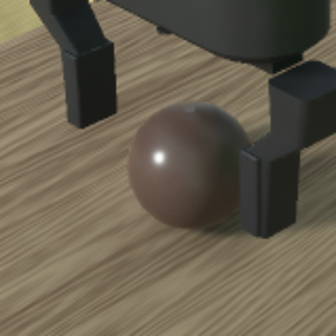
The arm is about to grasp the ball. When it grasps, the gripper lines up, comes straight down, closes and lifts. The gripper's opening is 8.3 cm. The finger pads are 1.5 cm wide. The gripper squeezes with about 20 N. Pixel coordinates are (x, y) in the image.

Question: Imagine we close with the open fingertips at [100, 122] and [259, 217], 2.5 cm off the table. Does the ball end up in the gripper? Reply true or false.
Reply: true
